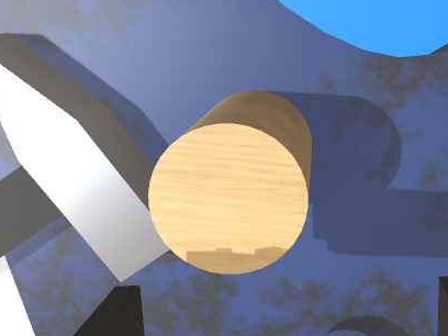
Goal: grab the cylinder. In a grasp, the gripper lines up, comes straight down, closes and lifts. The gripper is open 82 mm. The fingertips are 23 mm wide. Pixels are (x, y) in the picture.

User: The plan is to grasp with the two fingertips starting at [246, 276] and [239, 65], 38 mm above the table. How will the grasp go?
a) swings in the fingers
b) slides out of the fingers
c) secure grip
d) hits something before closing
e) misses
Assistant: c
